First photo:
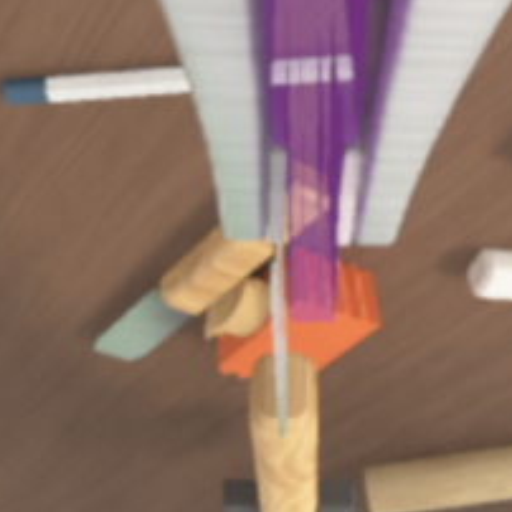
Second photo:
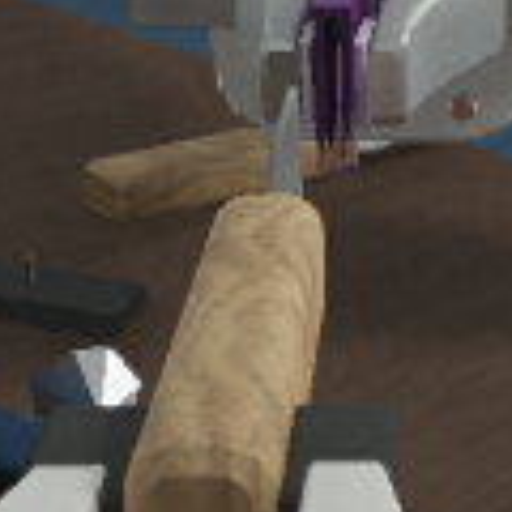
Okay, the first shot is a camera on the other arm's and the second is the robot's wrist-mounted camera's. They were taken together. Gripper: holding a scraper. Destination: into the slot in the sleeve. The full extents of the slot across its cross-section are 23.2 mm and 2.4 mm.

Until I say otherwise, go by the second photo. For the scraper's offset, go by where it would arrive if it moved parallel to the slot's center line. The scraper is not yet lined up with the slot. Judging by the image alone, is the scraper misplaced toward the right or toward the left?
Toward the left

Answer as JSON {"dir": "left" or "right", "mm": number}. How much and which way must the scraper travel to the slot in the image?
{"dir": "right", "mm": 3.5}

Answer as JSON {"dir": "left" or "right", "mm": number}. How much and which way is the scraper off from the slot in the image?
{"dir": "left", "mm": 3.5}

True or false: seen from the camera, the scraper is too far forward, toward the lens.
False

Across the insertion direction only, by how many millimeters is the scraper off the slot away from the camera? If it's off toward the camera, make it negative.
+8.7 mm
